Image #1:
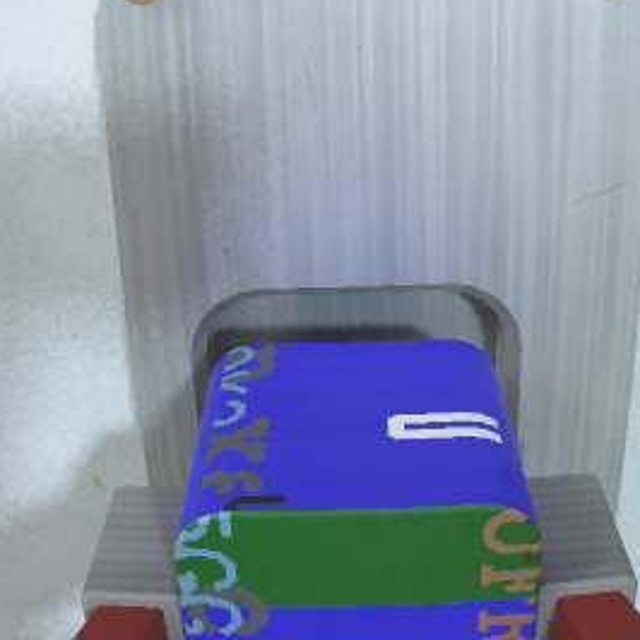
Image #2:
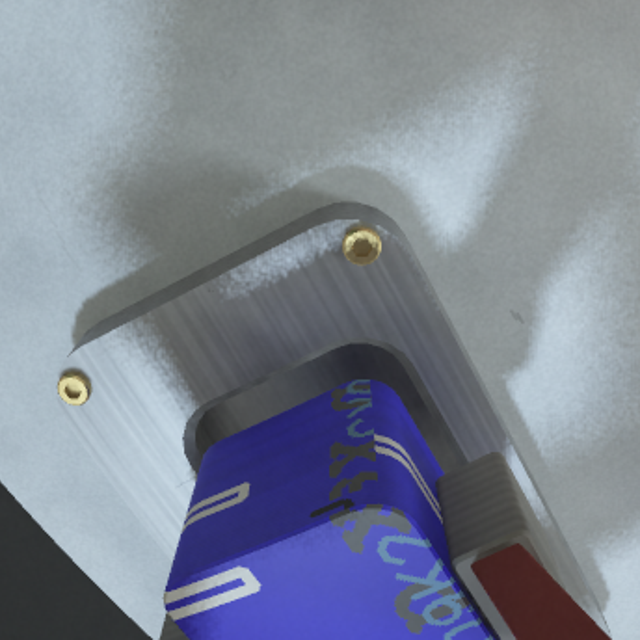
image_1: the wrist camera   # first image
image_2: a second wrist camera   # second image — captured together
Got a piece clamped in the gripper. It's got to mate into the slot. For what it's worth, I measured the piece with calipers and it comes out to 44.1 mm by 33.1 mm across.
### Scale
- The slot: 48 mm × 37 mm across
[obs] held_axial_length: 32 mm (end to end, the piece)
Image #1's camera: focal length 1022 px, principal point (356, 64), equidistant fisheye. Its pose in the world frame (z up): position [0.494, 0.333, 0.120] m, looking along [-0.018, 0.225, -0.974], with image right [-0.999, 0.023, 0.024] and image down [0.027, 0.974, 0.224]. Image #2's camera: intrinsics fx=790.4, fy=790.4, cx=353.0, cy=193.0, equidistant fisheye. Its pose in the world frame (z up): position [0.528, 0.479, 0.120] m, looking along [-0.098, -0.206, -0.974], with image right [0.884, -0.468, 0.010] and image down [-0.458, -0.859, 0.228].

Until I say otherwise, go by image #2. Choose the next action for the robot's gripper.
It's lined up and straight, so guide it straight in.
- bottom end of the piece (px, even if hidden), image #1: (356, 493)
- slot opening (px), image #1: (359, 463)
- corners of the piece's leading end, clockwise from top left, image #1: (210, 345), (494, 338), (480, 611), (239, 617)
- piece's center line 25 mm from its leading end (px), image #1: (360, 634)
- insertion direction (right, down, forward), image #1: [-0.02, -0.22, 0.97]
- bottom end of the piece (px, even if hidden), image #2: (350, 517)
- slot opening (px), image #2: (347, 494)
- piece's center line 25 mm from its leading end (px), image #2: (353, 626)
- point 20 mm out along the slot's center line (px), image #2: (347, 572)
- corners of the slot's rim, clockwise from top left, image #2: (175, 427), (381, 330), (505, 547), (320, 622)
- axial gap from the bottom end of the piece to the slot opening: 0.68 cm
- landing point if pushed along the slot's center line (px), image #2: (350, 493)
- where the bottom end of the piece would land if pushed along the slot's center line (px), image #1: (355, 463)
